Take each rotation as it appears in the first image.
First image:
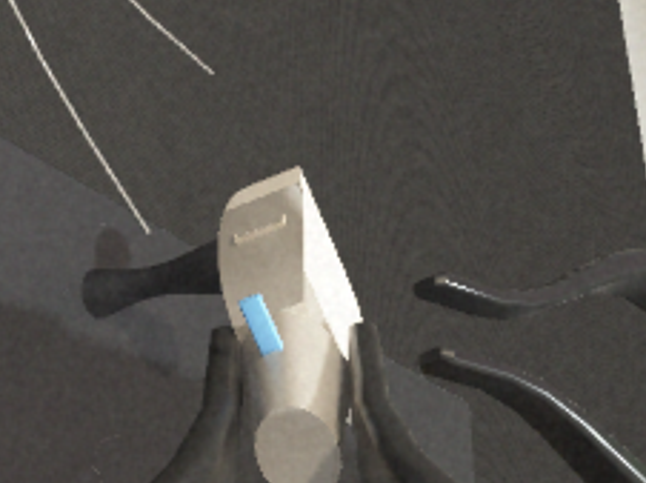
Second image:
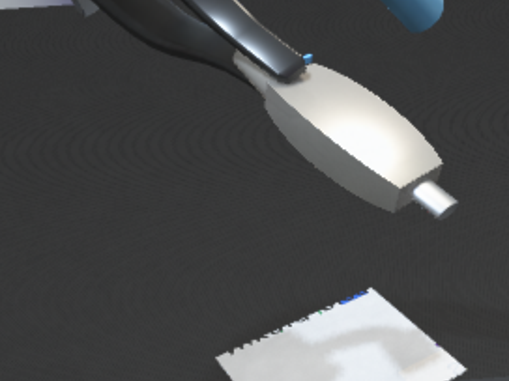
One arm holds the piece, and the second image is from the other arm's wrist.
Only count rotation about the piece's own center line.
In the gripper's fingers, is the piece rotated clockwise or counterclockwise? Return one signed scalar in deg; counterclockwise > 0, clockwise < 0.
21
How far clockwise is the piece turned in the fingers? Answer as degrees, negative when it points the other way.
-21
